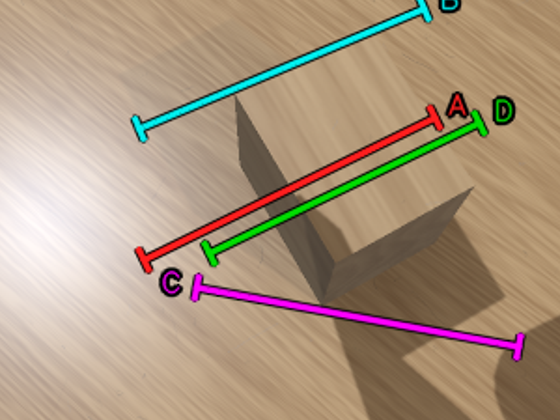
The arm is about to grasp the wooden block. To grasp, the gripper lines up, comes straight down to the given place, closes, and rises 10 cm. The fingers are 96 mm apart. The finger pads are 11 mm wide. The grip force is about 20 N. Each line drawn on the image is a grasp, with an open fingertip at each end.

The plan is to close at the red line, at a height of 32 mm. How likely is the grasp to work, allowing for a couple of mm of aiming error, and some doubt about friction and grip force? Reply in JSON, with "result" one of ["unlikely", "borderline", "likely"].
{"result": "likely"}
